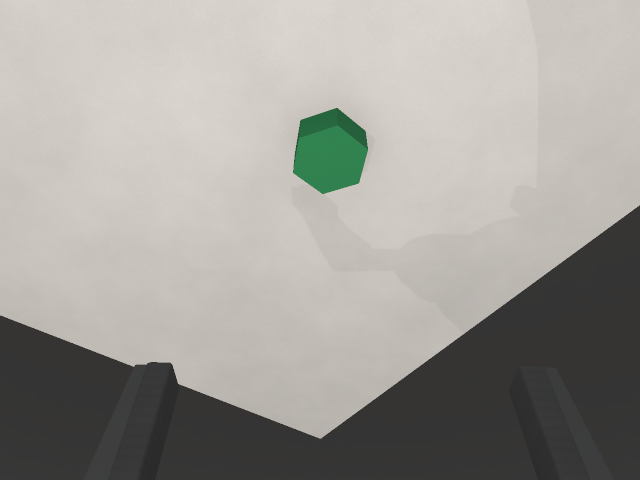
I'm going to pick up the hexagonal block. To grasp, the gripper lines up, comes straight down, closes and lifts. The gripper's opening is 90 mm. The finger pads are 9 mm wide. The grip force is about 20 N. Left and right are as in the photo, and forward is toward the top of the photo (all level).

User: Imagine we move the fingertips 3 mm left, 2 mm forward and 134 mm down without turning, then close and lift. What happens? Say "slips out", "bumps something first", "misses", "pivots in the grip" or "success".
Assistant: success
